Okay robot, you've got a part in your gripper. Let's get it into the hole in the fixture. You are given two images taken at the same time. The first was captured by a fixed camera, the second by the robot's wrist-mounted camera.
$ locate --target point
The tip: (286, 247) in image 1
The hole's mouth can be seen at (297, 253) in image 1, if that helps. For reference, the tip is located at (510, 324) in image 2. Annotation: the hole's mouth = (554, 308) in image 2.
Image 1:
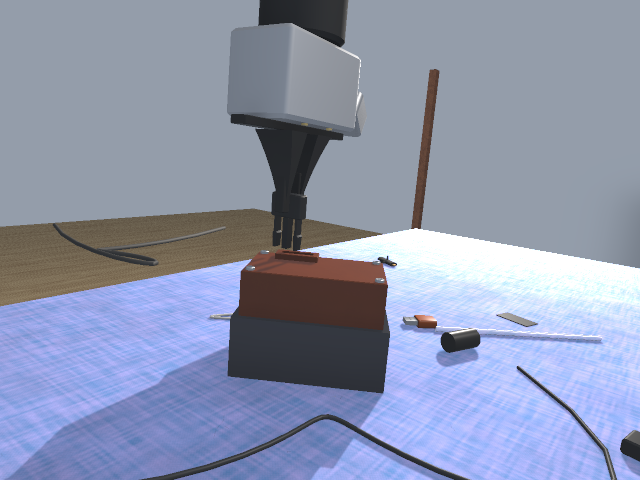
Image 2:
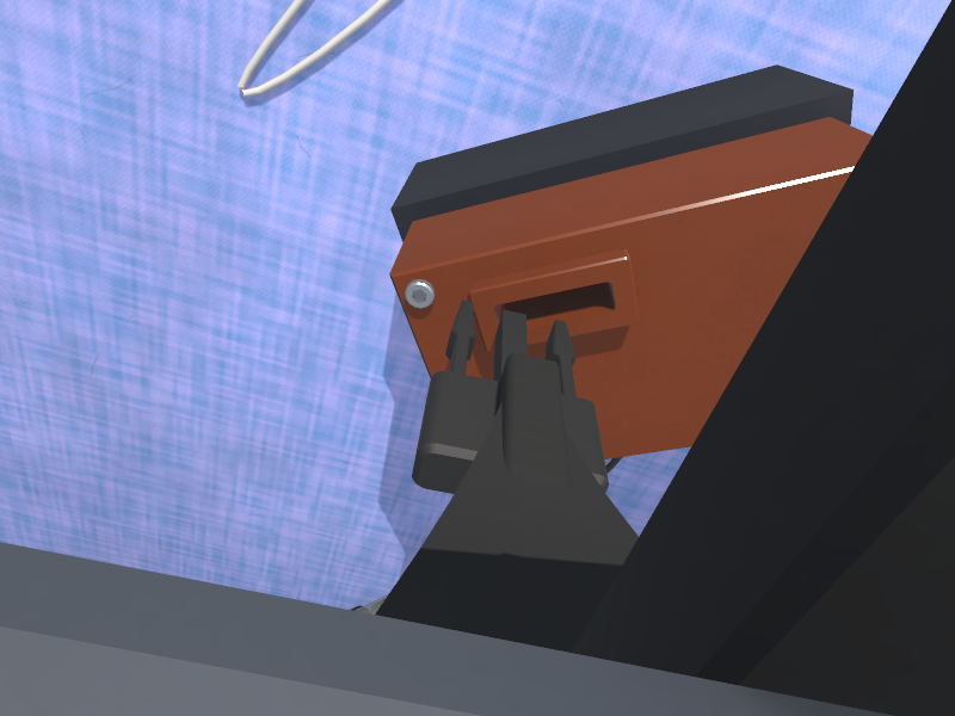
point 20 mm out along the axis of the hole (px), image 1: (299, 228)
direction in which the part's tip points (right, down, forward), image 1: [-0.08, 0.97, 0.22]
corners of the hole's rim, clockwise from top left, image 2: (492, 306), (611, 280), (616, 311), (500, 334)
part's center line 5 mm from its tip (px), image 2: (510, 337)
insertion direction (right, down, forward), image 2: [0.06, -0.56, 0.82]
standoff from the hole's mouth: 0.33 cm
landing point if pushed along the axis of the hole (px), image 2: (510, 316)
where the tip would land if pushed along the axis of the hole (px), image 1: (285, 251)

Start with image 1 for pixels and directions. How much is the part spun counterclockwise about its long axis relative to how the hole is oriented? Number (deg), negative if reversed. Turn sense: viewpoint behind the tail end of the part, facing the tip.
-27.8

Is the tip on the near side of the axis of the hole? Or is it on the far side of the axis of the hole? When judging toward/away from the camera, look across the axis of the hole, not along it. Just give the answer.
far side

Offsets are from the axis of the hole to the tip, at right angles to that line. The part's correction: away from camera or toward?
Toward the camera.

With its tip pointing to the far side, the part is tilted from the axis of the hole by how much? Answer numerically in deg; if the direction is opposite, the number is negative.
2.3

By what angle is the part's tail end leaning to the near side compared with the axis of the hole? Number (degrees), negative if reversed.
2.3

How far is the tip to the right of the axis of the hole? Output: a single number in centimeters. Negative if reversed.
-0.93

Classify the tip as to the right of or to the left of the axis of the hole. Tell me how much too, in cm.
0.93 cm left
